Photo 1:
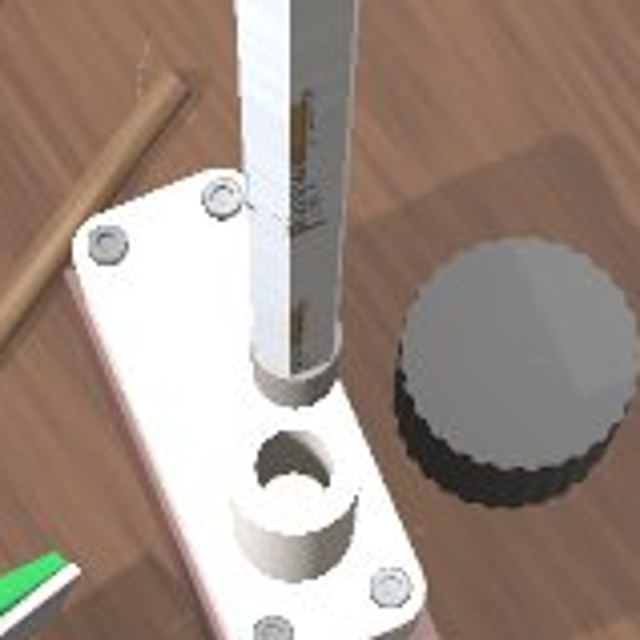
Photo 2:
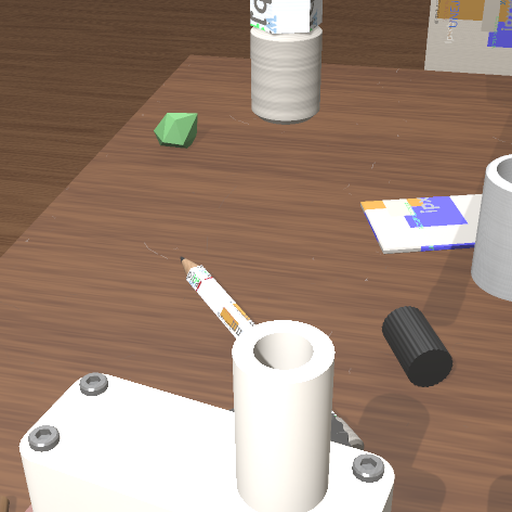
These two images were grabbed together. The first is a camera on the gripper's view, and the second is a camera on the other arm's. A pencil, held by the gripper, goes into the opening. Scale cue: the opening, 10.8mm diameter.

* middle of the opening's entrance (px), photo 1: [293, 467]
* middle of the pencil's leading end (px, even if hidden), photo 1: [295, 369]
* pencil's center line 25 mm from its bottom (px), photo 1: [295, 299]
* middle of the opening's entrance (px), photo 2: [283, 350]
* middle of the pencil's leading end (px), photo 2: [285, 113]
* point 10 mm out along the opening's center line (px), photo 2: [283, 304]
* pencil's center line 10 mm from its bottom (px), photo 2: [286, 48]
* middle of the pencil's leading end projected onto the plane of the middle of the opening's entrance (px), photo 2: [283, 350]
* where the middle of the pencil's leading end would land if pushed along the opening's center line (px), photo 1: [293, 467]
